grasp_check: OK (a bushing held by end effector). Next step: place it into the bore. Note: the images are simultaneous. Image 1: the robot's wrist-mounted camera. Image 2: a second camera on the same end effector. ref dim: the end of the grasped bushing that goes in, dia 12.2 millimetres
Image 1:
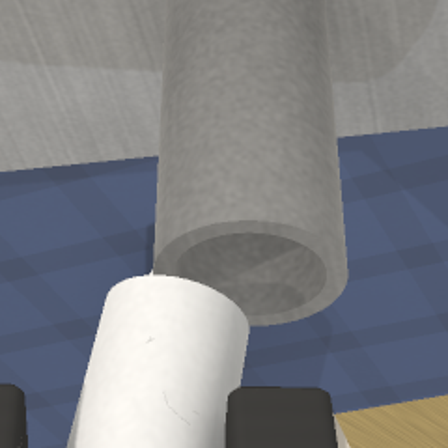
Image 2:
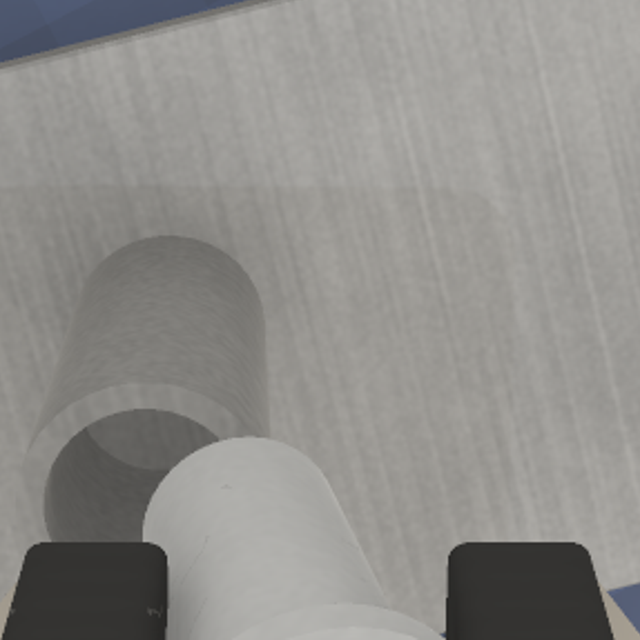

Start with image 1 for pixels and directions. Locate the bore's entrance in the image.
x=249, y=276
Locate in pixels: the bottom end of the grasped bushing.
x=176, y=317
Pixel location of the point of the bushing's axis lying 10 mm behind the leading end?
x=152, y=431
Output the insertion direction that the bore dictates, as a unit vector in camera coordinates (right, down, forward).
[0.05, -0.69, 0.73]
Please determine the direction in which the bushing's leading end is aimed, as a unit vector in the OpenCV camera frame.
[0.22, -0.66, 0.72]
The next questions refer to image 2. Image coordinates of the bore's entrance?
x=145, y=504
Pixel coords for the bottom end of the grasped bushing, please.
x=240, y=529
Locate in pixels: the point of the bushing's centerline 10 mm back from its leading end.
x=270, y=616
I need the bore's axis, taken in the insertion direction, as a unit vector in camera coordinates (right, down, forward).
[-0.05, -0.15, 0.99]
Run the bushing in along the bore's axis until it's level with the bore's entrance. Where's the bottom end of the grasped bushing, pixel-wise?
x=240, y=499
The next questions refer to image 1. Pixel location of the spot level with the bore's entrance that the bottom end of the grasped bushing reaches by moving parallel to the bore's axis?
x=178, y=273
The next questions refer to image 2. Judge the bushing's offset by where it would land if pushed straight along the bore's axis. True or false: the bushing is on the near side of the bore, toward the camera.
True
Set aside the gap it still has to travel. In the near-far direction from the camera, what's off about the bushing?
It's too near the camera.
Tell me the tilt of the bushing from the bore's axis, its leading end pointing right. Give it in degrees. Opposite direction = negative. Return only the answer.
-9
